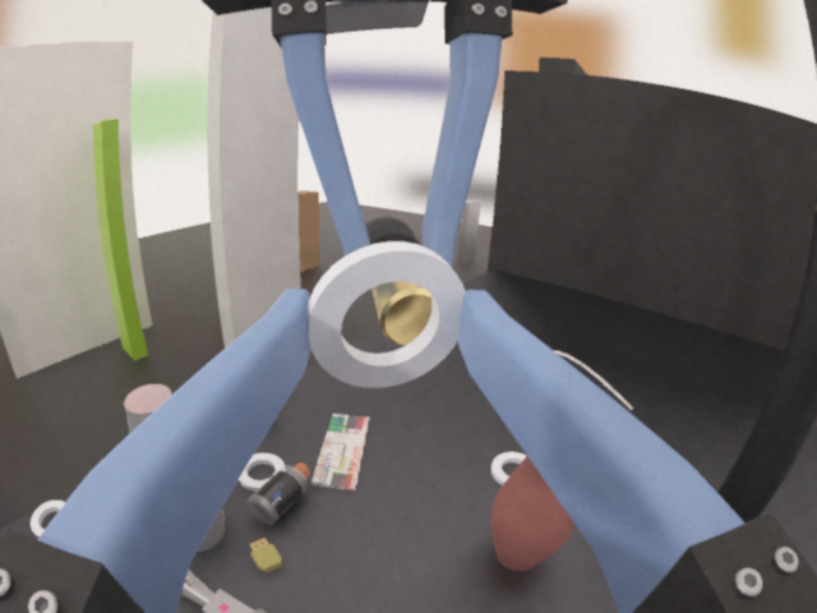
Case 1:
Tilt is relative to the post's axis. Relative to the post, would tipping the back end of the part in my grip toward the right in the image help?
No
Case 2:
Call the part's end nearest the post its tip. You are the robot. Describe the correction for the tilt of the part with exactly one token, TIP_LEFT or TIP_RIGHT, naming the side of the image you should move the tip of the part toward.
TIP_RIGHT
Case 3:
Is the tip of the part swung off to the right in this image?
No.
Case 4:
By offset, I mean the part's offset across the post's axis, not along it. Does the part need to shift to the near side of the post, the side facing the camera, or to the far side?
far
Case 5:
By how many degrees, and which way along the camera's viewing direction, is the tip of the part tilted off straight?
7° toward the camera
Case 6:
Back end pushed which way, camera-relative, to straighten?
Toward the camera.
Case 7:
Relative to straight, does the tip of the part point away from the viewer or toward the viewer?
toward
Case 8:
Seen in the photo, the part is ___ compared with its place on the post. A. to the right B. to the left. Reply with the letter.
B
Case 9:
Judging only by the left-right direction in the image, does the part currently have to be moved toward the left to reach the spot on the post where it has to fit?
No
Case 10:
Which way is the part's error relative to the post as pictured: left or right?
Left
